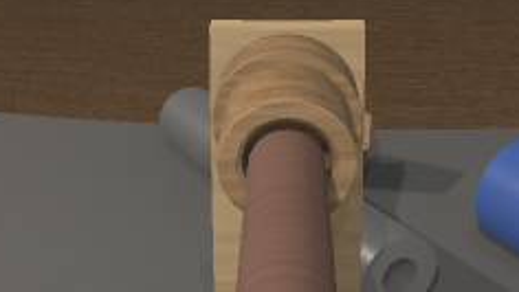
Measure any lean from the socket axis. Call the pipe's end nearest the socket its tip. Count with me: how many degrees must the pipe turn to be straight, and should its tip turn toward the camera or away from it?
2 degrees, toward the camera.
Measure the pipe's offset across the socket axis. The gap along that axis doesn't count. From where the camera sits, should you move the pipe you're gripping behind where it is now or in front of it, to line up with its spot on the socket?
Behind
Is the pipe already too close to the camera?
Yes
